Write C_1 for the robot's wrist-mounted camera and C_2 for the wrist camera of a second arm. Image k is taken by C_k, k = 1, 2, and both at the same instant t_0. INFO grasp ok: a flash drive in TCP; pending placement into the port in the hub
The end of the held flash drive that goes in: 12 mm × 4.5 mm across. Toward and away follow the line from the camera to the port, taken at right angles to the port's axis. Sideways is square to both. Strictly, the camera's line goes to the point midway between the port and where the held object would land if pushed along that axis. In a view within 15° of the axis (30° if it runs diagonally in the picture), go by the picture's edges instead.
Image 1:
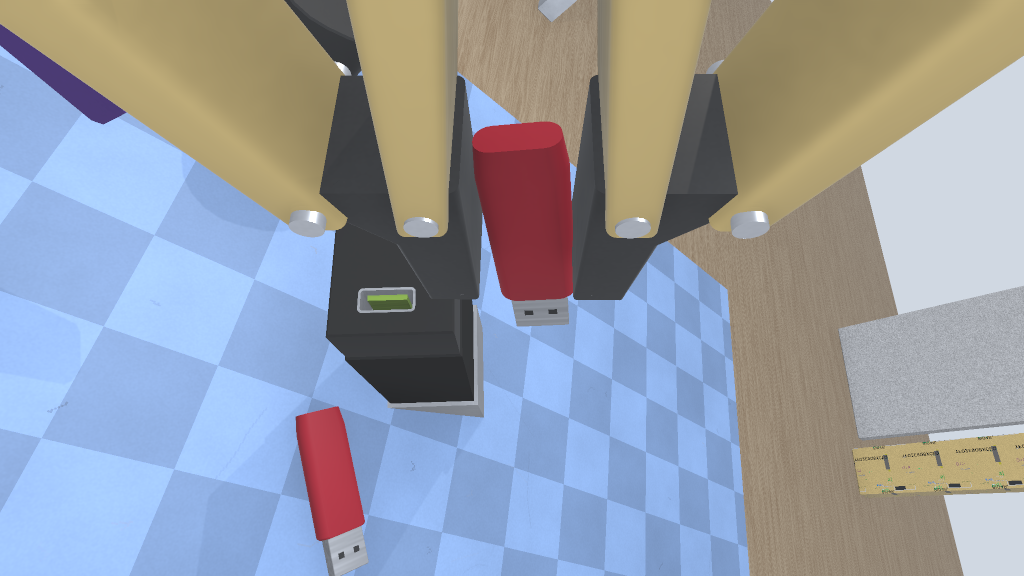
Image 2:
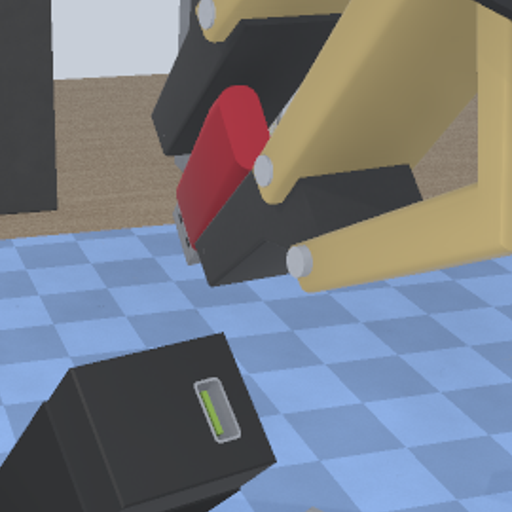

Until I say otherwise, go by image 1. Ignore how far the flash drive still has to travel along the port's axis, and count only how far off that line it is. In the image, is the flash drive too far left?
No

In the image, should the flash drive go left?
Yes

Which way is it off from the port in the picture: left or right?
Right

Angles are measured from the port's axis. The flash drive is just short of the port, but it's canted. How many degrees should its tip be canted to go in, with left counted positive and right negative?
+4°

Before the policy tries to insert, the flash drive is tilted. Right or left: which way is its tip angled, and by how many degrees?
Right, 4 degrees

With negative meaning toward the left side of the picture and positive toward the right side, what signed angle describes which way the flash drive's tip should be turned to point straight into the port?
-4°

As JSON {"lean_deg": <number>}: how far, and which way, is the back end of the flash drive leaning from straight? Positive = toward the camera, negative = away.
{"lean_deg": -17}

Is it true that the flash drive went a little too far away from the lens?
No

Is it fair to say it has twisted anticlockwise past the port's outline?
No

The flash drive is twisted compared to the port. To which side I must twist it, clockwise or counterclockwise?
Counterclockwise
